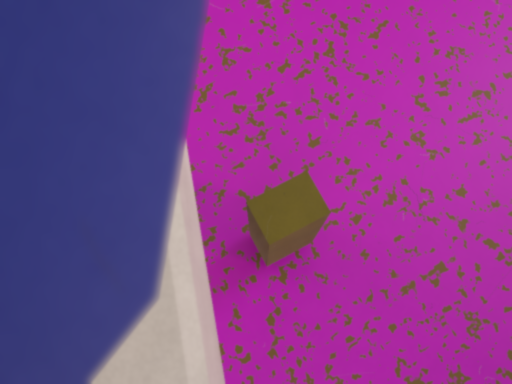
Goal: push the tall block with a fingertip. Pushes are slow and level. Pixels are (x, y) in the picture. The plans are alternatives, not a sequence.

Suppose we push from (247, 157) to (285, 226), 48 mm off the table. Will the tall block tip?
Yes

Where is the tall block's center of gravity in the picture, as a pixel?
(284, 225)

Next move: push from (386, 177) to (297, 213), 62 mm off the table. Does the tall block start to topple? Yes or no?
Yes
